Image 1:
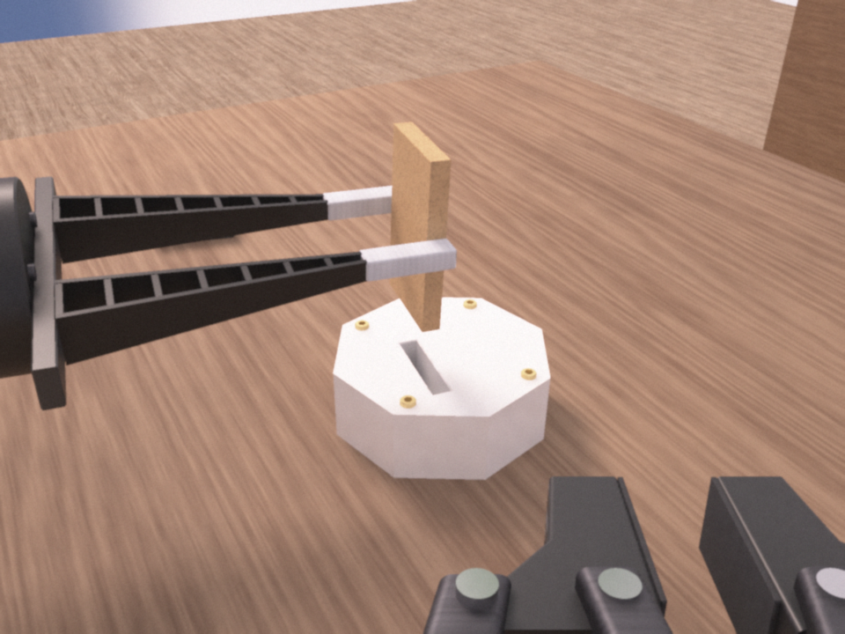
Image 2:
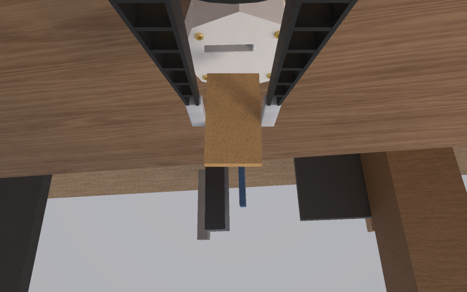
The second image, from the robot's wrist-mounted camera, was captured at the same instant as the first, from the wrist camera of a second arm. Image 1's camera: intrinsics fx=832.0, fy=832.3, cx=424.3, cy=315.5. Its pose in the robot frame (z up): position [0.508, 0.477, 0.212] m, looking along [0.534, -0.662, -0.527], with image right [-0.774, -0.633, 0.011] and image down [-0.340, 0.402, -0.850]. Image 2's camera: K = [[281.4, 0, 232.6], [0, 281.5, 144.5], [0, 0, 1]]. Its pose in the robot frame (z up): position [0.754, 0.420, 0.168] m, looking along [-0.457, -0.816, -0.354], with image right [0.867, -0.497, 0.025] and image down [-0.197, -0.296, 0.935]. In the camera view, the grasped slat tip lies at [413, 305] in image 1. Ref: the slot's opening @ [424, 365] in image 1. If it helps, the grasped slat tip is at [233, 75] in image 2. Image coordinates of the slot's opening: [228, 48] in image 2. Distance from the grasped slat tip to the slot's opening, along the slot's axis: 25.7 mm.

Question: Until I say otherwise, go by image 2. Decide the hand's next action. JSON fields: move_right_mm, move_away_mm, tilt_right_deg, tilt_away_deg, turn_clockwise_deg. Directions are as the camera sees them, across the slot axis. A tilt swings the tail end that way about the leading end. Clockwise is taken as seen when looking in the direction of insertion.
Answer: {"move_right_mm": -2.8, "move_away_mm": 3.4, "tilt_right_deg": 1, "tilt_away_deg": -2, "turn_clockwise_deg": 0}

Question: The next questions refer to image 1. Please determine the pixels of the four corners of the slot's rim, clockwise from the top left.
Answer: [399, 343], [416, 339], [451, 390], [432, 394]

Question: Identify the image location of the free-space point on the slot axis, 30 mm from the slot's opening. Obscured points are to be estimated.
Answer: [425, 297]

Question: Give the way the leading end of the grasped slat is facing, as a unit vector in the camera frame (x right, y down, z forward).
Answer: [-0.05, 0.84, 0.54]

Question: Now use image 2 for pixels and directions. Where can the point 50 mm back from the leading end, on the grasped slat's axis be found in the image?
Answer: [233, 144]

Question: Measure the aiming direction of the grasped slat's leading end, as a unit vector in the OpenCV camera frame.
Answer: [0.00, -0.94, 0.33]

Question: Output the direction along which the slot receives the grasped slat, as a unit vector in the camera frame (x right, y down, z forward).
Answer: [-0.03, -0.93, 0.35]

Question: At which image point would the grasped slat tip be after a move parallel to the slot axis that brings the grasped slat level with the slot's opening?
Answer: [232, 45]

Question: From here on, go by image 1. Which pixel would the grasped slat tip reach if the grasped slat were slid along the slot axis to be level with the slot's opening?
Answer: [413, 363]
